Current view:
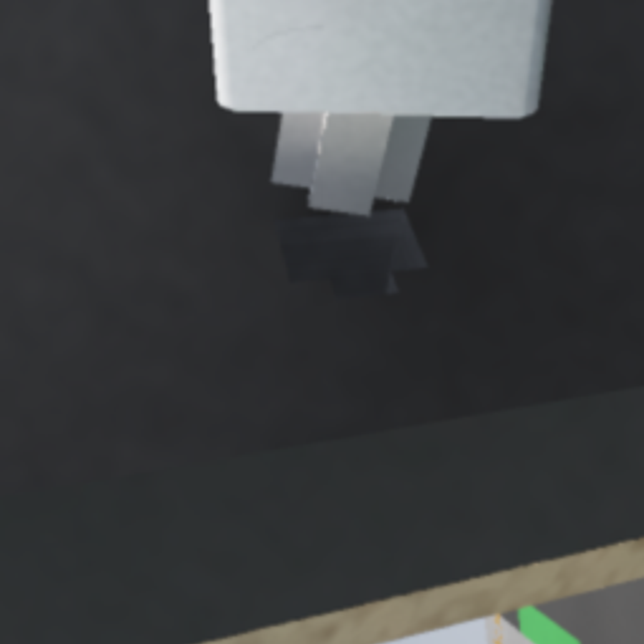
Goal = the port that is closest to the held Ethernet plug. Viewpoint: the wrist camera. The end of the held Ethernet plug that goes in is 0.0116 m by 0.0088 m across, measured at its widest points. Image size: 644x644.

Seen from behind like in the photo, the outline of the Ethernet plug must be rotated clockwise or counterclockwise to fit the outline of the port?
counterclockwise
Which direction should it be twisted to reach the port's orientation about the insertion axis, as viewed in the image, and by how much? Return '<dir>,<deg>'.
counterclockwise,17
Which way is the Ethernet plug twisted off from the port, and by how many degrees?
Clockwise, 17°
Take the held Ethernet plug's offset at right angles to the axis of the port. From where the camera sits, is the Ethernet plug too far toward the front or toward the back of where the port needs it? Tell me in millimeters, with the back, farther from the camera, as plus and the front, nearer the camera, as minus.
+4.3 mm
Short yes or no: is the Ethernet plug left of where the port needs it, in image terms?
Yes
